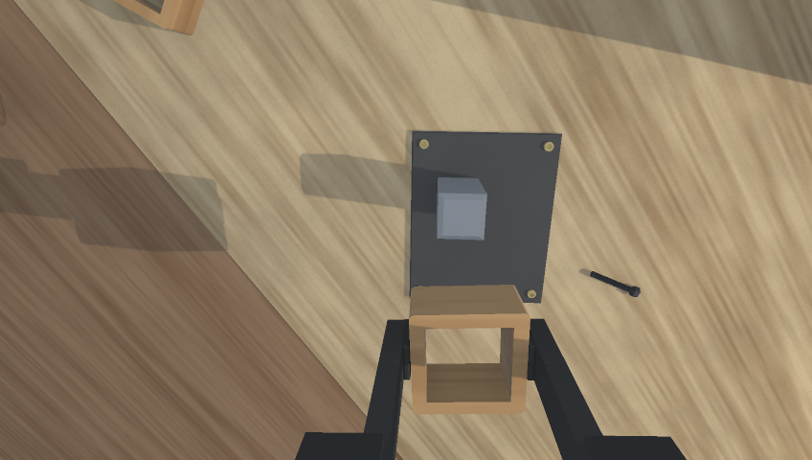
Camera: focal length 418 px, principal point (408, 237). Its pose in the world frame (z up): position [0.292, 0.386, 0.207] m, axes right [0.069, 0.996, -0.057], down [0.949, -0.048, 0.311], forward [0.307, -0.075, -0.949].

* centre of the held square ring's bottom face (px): (463, 331)
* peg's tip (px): (461, 218)
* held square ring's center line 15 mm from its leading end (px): (467, 359)
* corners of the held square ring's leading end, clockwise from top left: (410, 286), (516, 284), (512, 373), (414, 374)
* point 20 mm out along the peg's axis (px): (465, 234)
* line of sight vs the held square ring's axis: 31°
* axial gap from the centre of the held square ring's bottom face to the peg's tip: 35.2 mm
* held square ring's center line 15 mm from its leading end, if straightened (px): (466, 358)
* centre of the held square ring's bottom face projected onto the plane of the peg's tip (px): (457, 285)
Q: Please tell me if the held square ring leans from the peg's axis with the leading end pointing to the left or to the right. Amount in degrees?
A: left, 1°
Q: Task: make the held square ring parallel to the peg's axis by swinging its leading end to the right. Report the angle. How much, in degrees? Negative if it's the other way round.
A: +1
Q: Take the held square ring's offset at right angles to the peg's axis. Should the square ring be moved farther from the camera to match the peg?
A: No
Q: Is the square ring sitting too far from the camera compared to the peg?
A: Yes
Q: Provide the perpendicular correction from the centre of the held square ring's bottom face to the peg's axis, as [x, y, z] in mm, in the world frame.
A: [-27.6, 2.7, 0.0]
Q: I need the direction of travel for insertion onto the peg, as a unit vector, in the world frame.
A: [0.00, 0.00, -1.00]
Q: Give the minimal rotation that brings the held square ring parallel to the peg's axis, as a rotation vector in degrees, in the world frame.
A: [1, 0, 0]
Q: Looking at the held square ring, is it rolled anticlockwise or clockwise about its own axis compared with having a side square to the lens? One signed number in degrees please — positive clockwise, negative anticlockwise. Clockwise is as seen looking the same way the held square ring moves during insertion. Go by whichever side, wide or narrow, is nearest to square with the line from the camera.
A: +8
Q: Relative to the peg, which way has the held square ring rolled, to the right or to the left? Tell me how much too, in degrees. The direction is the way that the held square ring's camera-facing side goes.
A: left, 3°
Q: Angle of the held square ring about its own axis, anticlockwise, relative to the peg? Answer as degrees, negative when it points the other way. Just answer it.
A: +3
